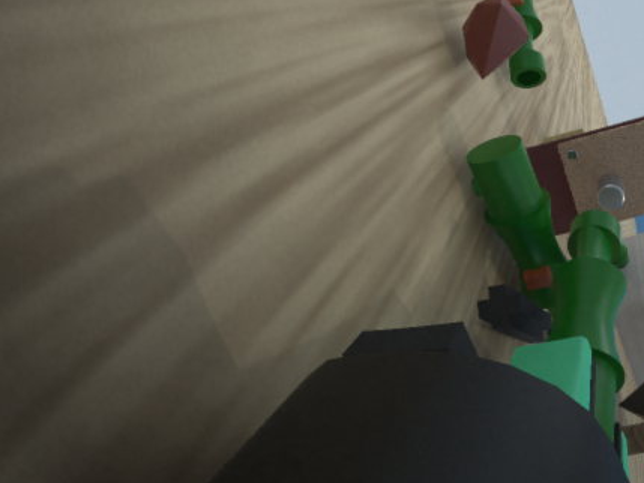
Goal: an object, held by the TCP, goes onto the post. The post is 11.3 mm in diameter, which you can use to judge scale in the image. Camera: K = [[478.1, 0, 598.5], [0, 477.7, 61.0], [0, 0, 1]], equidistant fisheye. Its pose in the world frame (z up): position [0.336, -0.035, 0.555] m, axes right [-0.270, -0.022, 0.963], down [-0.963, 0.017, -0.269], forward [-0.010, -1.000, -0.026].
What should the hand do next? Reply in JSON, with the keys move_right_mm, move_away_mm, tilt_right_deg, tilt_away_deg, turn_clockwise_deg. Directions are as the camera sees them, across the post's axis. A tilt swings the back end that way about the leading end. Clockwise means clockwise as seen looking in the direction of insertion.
{"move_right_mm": 5.1, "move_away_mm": -1.7, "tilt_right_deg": 2, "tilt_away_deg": -11, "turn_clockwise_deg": 0}
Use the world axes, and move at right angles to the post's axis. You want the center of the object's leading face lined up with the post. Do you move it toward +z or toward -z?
+z
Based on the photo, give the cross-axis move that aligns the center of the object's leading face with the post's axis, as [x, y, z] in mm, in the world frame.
[0.1, 0.0, 5.3]
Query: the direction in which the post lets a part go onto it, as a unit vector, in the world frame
[0.00, -1.00, 0.00]
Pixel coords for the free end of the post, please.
[610, 198]
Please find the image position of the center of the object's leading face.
[595, 230]
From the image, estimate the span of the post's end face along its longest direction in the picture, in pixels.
24 px
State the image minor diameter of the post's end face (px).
22 px
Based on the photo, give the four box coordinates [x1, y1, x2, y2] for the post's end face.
[598, 186, 622, 209]
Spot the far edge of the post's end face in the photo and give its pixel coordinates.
[610, 209]
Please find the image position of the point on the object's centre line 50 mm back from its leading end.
[583, 331]
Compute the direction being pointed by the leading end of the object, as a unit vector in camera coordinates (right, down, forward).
[0.06, -0.21, 0.98]
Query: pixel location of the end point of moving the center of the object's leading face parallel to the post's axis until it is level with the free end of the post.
[598, 201]
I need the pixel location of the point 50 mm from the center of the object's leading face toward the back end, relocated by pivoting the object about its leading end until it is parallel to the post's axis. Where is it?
[590, 302]
